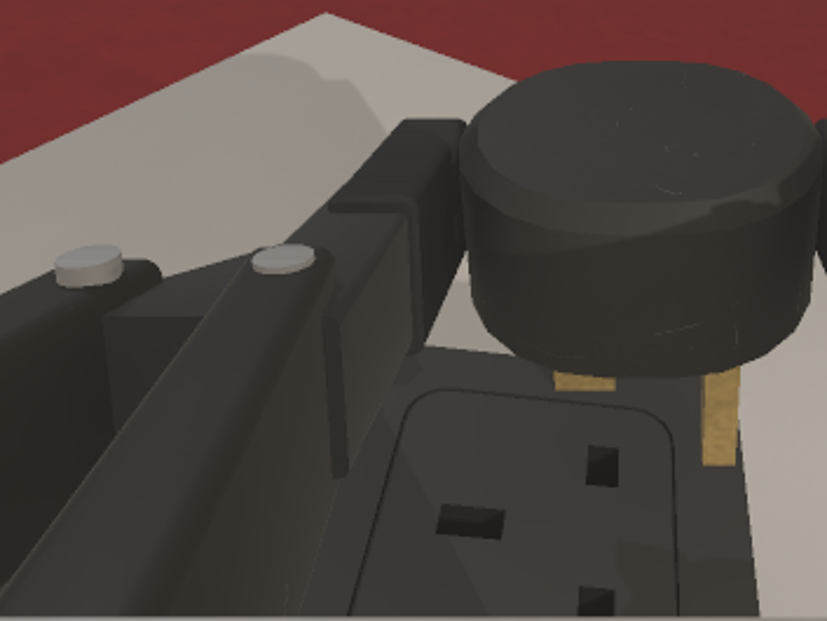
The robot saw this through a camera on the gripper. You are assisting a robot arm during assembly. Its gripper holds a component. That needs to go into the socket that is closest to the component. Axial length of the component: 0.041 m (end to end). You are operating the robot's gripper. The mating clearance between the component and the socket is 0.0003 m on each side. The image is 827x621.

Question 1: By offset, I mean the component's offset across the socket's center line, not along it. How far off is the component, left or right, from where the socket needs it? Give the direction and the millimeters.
11.7 mm right
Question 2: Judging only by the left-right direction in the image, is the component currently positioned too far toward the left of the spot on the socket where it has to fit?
No
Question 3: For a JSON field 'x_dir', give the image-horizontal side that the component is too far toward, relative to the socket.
right
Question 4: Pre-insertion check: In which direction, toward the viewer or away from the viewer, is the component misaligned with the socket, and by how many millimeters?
Away from the viewer, 12.1 mm
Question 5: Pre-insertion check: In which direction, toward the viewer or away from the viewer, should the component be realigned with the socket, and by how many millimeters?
Toward the viewer, 12.1 mm
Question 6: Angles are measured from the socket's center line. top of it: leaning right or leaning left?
left
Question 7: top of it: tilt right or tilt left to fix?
right
